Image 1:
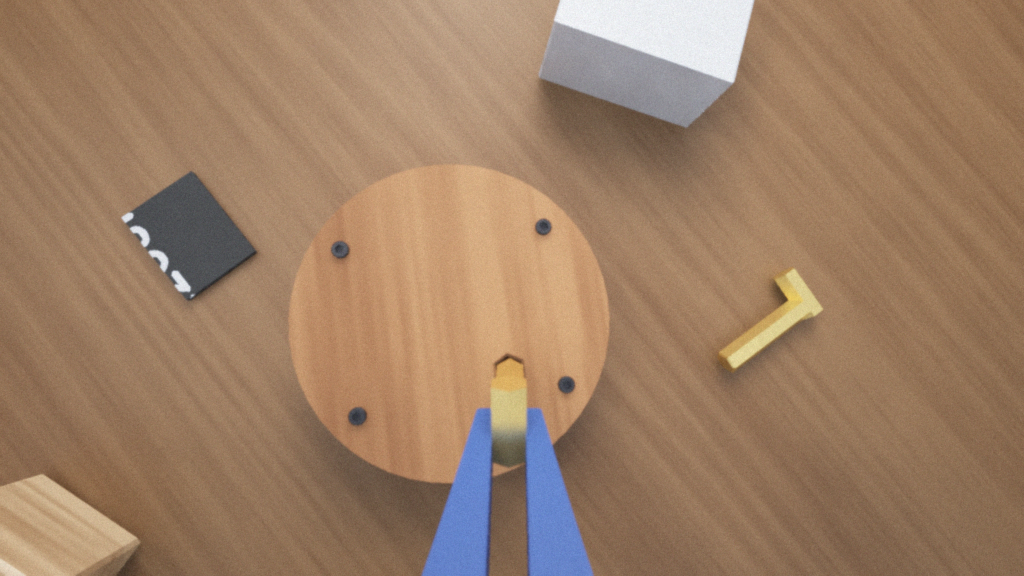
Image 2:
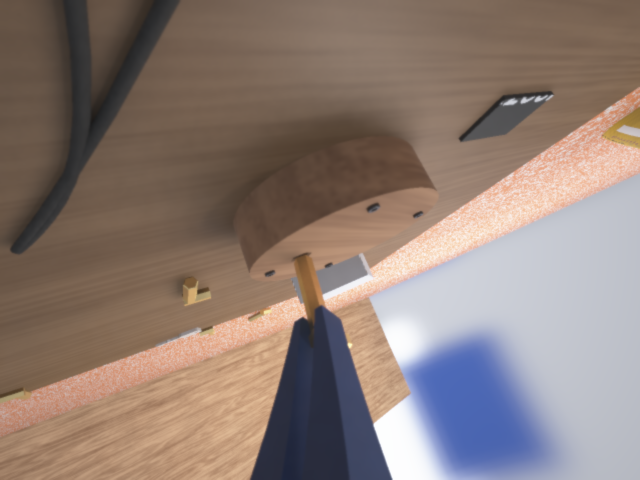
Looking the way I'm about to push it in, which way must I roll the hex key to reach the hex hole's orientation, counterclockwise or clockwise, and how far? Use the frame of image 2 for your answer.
Counterclockwise, 7°.
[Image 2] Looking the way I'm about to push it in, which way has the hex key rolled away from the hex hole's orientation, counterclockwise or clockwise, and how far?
Clockwise, 7°.
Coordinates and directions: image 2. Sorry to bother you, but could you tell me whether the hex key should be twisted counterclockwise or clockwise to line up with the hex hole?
Counterclockwise
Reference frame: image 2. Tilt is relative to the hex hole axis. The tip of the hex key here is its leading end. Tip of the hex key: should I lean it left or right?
Left.
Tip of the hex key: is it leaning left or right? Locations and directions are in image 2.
Right.
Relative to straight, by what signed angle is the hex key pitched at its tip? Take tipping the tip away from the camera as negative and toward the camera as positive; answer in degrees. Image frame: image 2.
-21°
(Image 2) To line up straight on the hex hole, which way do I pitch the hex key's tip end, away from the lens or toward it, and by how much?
Toward the lens, 21°
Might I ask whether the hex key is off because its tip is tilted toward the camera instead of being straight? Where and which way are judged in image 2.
No
